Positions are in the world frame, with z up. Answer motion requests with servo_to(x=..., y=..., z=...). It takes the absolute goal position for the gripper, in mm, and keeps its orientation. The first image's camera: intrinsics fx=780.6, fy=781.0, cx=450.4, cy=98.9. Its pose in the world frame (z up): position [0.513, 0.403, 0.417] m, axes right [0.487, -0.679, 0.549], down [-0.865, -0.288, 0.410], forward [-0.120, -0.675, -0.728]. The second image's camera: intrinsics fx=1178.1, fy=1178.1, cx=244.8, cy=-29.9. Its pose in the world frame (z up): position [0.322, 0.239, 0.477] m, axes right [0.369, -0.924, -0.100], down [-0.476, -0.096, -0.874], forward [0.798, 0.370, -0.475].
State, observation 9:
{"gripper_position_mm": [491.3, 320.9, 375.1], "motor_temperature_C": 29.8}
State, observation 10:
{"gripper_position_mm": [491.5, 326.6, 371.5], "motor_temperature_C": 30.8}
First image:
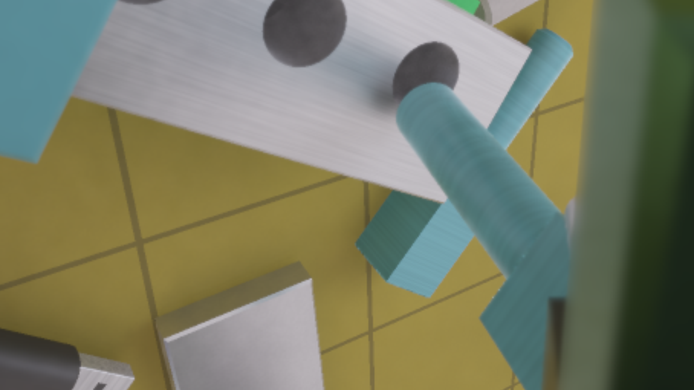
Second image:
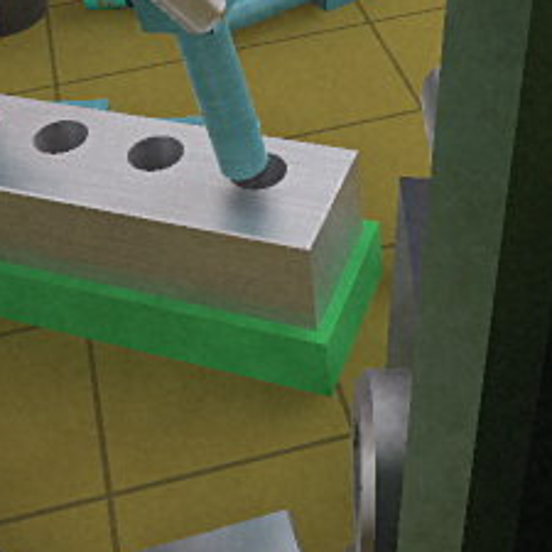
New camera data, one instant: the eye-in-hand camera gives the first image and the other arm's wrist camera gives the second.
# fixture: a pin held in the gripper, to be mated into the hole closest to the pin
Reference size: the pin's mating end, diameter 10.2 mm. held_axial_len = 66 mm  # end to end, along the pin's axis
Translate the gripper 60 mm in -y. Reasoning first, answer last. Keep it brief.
Now at [491.5, 326.6, 371.5]
Move by [0.0, -60.0, 0.0]
x: 491.5 + 0.0 = 491.5
y: 326.6 - 60.0 = 266.6
z: 371.5 + 0.0 = 371.5
So: servo_to(x=491.5, y=266.6, z=371.5)
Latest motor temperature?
30.8 C
